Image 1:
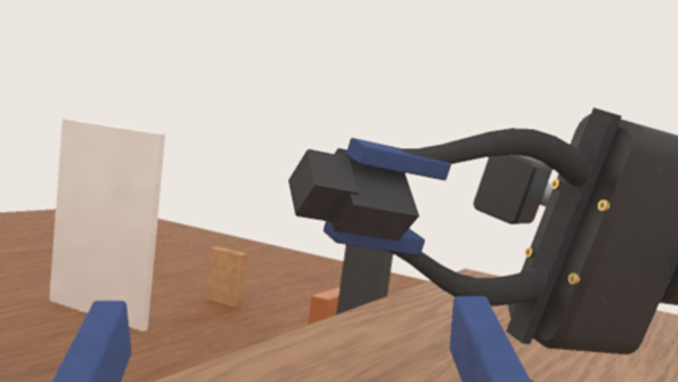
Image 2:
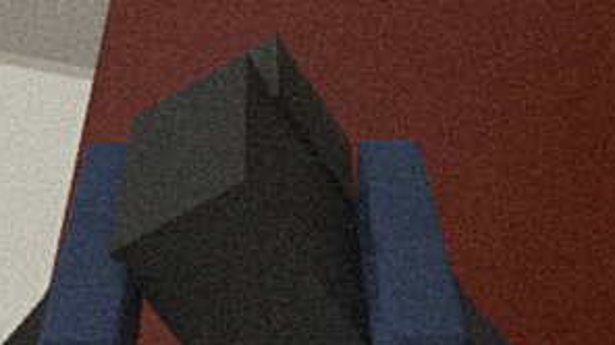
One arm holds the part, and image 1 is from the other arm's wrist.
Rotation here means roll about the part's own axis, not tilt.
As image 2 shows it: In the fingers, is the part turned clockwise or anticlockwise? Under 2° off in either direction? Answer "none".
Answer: anticlockwise
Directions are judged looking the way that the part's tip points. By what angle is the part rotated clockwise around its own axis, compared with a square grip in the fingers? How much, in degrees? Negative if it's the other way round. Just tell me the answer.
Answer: -31.6
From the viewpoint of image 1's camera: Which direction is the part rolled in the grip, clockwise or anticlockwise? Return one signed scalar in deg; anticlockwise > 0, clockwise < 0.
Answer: -31.6
